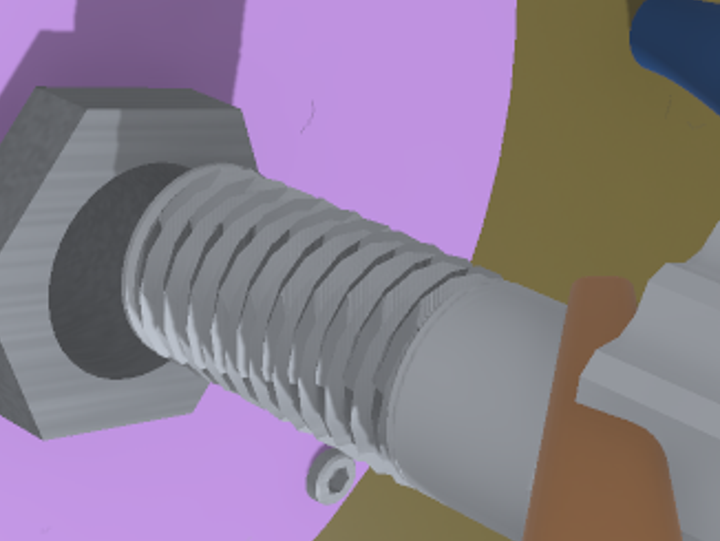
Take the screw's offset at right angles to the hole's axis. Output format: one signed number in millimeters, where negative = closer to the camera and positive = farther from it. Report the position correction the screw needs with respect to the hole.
-4.3
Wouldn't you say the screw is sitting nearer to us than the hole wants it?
No
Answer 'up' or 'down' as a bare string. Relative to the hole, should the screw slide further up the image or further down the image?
down
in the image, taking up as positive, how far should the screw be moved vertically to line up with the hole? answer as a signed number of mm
-3.4 mm
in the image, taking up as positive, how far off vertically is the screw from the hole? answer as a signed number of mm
+3.4 mm
